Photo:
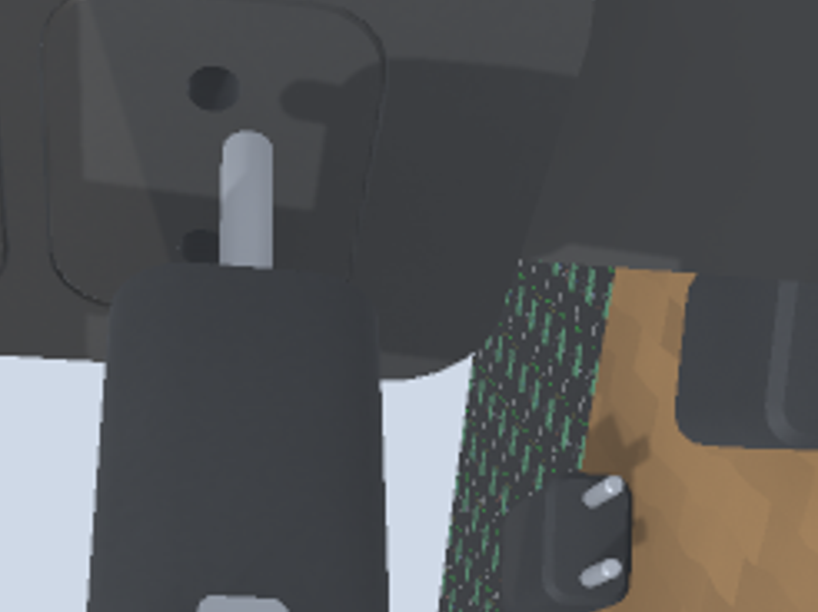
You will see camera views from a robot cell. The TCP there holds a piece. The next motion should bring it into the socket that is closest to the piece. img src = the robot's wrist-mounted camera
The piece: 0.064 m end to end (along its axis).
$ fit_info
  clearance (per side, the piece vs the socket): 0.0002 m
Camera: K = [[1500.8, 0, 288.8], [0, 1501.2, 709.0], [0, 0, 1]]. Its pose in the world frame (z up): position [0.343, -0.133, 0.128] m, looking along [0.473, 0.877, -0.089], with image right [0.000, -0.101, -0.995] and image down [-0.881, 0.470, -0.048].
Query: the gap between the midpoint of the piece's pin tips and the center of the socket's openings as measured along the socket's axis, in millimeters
7.1
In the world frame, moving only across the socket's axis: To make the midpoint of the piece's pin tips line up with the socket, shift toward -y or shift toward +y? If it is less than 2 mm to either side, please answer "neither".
neither
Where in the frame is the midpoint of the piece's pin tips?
(239, 230)
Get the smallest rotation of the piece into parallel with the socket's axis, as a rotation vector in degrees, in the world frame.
[0, 0, 0]
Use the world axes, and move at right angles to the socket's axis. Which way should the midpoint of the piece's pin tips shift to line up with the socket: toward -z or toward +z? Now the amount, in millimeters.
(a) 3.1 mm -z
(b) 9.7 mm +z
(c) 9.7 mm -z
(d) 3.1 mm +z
d
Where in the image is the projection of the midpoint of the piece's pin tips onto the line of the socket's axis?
(206, 228)
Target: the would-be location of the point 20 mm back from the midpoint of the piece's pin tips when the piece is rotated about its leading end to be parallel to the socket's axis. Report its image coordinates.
(236, 400)
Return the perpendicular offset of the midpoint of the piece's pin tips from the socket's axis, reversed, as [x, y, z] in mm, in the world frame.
[0.0, 0.2, 3.1]
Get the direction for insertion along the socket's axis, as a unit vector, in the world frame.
[1.00, 0.00, 0.00]
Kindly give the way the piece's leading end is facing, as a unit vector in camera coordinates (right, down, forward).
[0.00, -0.88, 0.47]
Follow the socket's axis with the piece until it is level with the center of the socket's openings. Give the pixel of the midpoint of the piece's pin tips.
(241, 174)
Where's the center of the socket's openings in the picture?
(208, 173)
